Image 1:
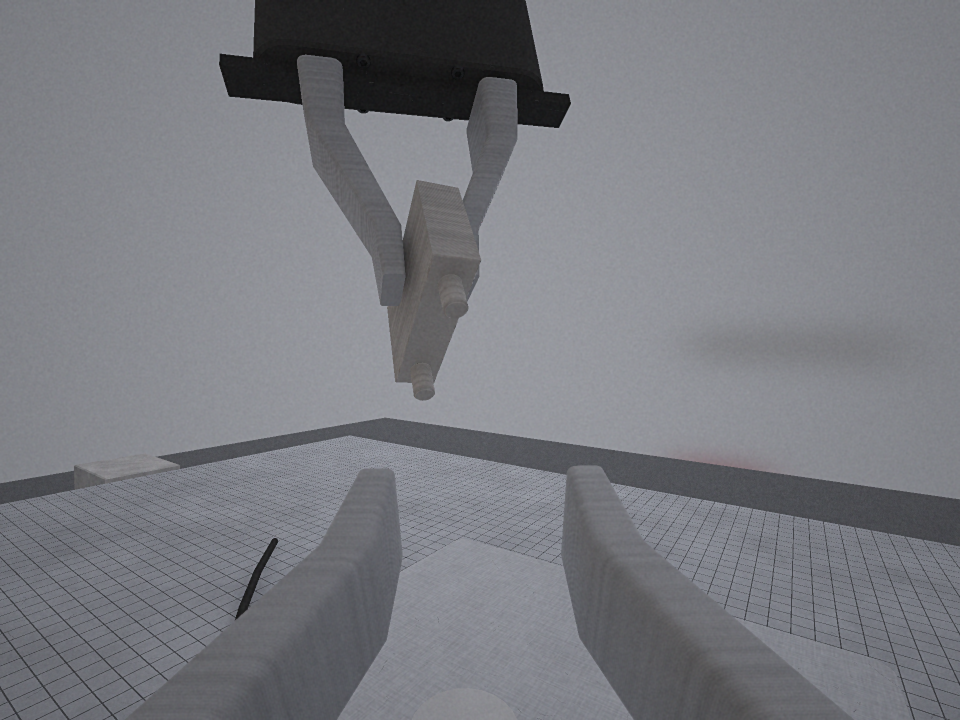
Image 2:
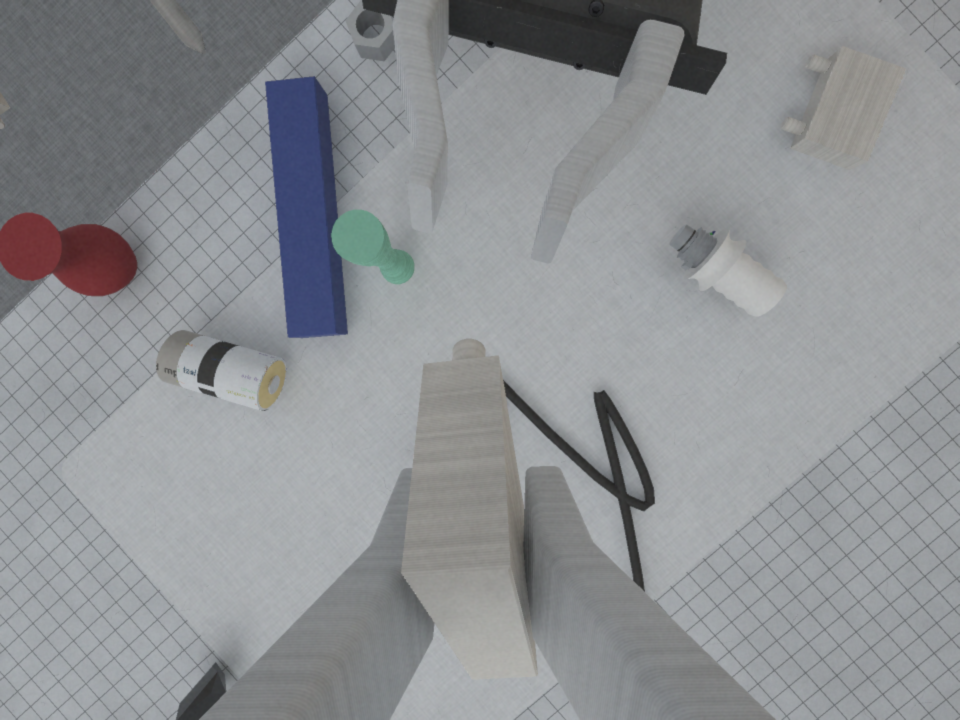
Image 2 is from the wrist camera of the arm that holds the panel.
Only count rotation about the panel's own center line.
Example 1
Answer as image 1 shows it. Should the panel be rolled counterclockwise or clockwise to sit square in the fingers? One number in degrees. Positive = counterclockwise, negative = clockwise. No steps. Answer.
8

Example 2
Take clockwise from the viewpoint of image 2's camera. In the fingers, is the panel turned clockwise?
No

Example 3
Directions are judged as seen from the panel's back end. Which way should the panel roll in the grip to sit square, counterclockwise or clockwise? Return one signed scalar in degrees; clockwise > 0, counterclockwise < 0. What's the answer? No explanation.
8

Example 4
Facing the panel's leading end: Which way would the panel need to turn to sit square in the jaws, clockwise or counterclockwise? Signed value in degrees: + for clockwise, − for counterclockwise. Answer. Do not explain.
-8
